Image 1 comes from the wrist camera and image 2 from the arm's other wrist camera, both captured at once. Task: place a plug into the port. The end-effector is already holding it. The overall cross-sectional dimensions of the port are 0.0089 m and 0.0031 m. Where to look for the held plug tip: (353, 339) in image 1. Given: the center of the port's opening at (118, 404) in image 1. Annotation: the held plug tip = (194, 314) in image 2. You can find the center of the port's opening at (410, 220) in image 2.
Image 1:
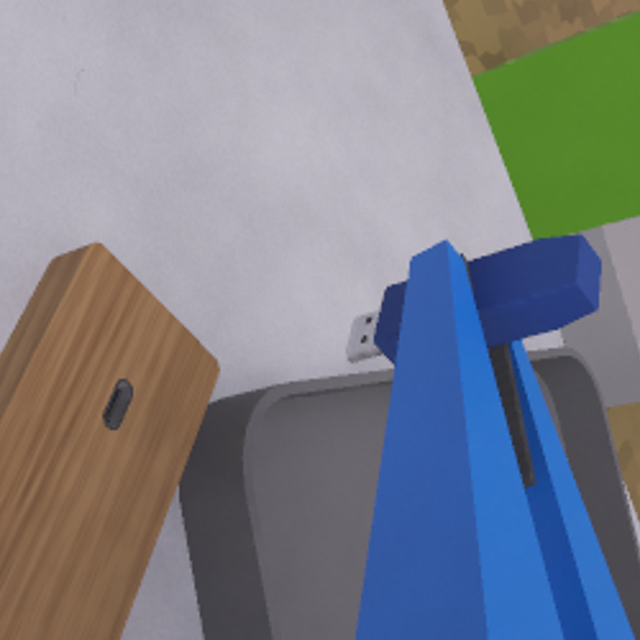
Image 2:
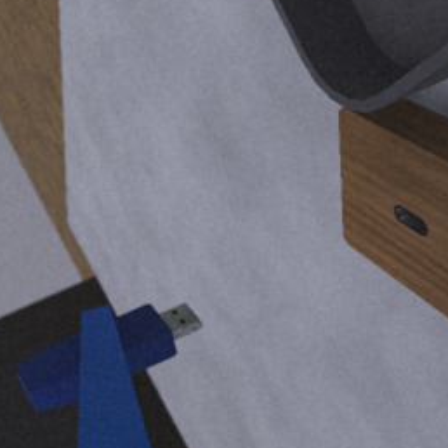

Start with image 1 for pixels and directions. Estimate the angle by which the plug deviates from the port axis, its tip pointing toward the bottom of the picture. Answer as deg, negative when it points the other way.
1
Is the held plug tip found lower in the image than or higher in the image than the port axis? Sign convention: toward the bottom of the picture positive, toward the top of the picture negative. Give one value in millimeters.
-1
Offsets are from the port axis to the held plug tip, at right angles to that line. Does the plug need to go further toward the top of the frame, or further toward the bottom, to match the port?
Further toward the bottom
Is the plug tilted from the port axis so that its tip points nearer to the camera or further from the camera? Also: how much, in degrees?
0°
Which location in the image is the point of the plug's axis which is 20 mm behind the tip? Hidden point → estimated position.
(468, 306)
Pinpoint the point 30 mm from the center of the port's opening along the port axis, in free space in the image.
(249, 371)
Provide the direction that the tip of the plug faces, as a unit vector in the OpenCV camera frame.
[-0.77, 0.28, 0.56]
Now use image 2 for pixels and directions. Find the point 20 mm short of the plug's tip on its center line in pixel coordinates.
(106, 353)
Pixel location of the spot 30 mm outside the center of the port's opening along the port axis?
(283, 276)
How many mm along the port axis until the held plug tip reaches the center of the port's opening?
51 mm
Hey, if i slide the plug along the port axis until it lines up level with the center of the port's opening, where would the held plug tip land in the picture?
(408, 219)
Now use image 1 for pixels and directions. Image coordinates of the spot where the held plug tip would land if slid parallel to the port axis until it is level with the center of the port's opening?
(119, 400)
